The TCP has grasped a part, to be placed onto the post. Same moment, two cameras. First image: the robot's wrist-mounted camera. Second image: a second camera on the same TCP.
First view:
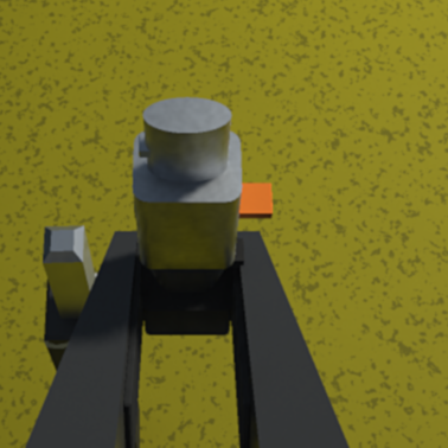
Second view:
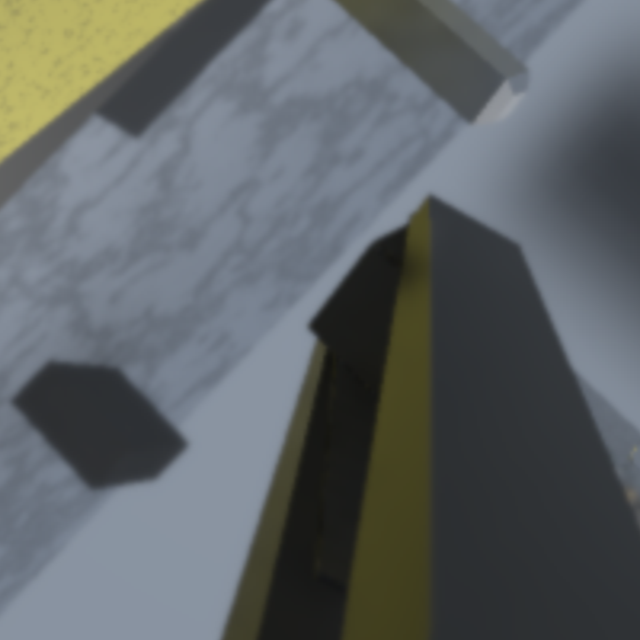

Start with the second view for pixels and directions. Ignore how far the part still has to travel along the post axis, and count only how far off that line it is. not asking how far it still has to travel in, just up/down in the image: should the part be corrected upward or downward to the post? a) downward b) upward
b
